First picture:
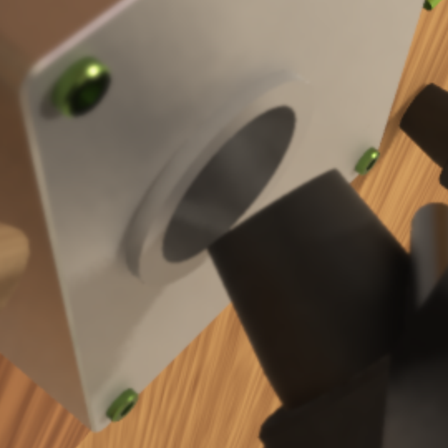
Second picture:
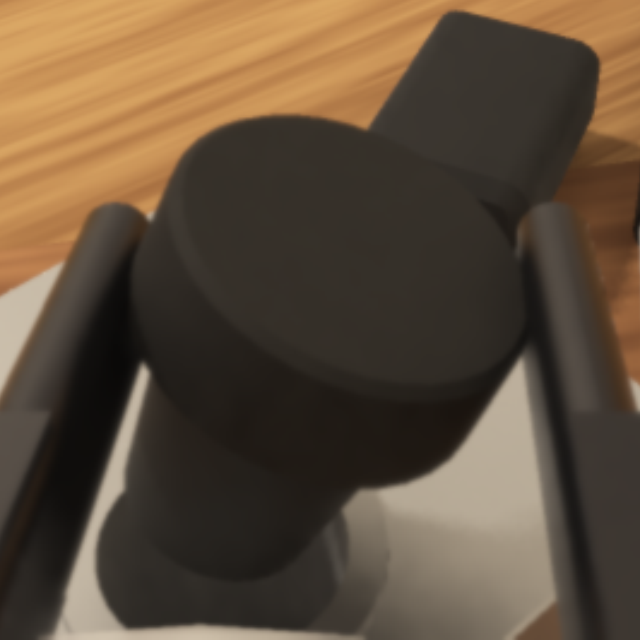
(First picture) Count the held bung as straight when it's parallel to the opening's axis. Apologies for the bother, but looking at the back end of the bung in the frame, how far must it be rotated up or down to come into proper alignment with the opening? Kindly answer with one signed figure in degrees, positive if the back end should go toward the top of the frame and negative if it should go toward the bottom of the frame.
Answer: +19°

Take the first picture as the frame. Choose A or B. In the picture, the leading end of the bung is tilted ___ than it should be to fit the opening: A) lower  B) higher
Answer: B

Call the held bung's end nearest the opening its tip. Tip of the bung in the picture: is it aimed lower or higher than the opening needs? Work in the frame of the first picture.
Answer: higher

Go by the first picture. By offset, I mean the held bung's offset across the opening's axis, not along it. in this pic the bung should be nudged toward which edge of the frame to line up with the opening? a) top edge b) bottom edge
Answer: b

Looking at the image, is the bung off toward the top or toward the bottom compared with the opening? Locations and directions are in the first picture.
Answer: It's off toward the top of the image.

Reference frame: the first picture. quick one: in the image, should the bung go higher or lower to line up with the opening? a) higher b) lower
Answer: b

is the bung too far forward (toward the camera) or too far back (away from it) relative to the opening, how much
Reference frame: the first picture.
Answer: too far back, 1.7 mm

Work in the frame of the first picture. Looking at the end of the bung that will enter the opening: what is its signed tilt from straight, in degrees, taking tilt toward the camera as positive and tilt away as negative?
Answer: 11°
